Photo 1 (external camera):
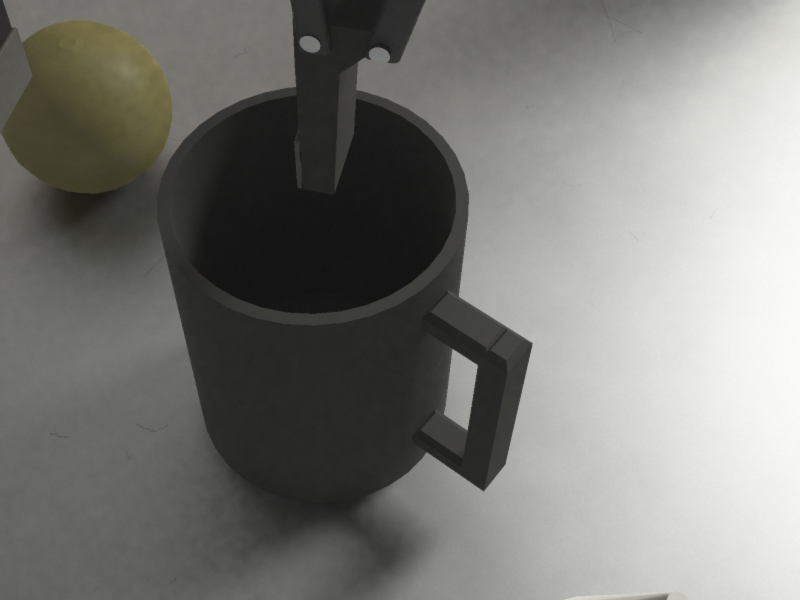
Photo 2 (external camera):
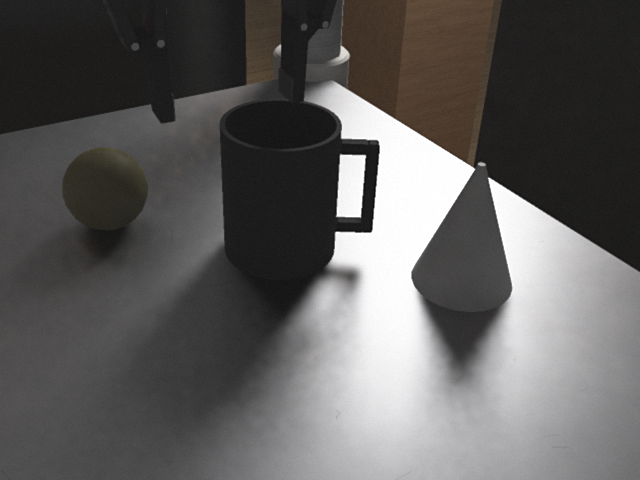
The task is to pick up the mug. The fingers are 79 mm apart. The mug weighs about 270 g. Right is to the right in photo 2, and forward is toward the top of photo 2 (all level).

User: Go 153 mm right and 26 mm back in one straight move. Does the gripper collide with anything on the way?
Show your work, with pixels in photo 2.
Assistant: Path of the gripper's tip: (229, 105) to (467, 131)
Height above the table: 126 mm to 126 mm
Nothing is in the way.
Answer: No.
